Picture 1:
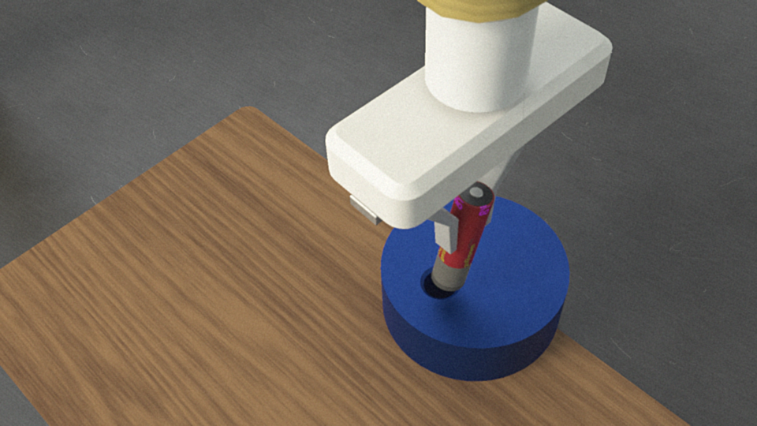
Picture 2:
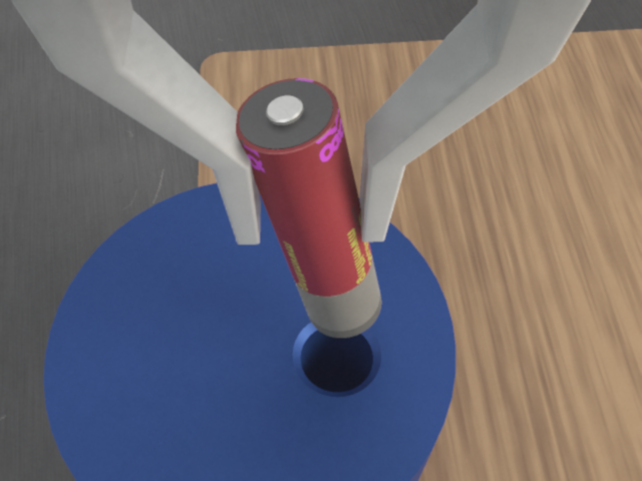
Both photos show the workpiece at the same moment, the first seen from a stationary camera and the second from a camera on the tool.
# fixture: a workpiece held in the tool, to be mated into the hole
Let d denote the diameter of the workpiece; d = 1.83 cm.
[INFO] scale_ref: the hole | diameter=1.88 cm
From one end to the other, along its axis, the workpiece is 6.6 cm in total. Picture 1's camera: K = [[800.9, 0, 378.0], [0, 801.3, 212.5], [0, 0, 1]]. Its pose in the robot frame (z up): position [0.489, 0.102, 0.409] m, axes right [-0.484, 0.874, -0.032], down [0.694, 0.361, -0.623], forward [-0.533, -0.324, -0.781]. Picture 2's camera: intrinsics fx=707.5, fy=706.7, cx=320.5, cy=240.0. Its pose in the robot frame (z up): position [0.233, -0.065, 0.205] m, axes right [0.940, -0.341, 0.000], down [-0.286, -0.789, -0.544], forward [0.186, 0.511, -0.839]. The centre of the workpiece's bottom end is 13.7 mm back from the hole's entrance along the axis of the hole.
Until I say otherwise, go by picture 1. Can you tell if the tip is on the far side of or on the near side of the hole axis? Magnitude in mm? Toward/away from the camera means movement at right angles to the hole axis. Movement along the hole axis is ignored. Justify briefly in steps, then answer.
Picture 1: tip at (448, 277), hole at (440, 282)
Picture 2: tip at (344, 305), hole at (336, 354)
Let g be the gap along the axis, d the offset away from picture 1's camera, and s the offset to the right in picture 1
s ≈ 3.9 mm
In picture 1 it looks 2.6 mm out along the axis: 0.55 g + 0.83 d - 0.01 s = 2.6
In picture 2 it looks 12.0 mm out along the axis: 0.4 g - 0.66 d + 0.63 s = 12.0
Solving: g = 13.9 mm, d = -6.0 mm
Final answer: Near side, 6.0 mm
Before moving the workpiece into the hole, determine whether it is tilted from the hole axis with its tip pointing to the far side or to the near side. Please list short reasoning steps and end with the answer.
Tip at (448, 277)
50 mm back along its center line: (469, 214)
If it were straight, that would be at (451, 220)
The difference has a component of 7.7 px to the far side
At about 1.61 px/mm, that's 7.7 / 1.61 = 4.8 mm
Its back end leans asin(4.8 / 50) = 6° that way, so its tip points to the near side
Final answer: Near side
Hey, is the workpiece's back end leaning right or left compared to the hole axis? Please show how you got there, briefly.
Tip at (448, 277)
50 mm back along its center line: (469, 214)
If it were straight, that would be at (451, 220)
The difference has a component of 17.0 px right
At about 2.06 px/mm, that's 17.0 / 2.06 = 8.3 mm
Its back end leans asin(8.3 / 50) = 10° that way, so its tip points left
Final answer: Right
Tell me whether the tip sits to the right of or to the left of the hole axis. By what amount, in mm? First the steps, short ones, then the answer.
Tip at (448, 277), hole at (440, 282)
Gap along the axis ≈ 13.7 mm
Pushed straight in, it lands at (447, 291)
Its miss has a component of 7.2 px right
Scale that way ≈ 1.82 px/mm
Offset = 7.2 / 1.82 = 4.0 mm
Final answer: Right, 4.0 mm
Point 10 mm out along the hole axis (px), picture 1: (441, 272)
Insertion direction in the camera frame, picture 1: [0.03, 0.62, 0.78]
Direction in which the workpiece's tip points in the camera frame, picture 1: [-0.14, 0.68, 0.72]
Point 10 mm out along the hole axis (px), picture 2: (337, 337)
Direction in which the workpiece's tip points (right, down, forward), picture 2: [0.18, 0.58, 0.79]
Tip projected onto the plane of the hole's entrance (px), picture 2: (343, 329)
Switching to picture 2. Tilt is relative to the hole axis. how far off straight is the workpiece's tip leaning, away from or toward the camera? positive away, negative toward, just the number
-3°
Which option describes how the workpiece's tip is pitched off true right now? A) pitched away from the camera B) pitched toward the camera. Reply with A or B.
B
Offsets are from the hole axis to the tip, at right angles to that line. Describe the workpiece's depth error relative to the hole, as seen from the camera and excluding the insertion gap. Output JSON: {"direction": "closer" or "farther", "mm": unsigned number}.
{"direction": "farther", "mm": 7.1}
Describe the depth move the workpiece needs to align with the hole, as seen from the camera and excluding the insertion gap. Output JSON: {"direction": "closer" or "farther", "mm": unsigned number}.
{"direction": "closer", "mm": 7.1}
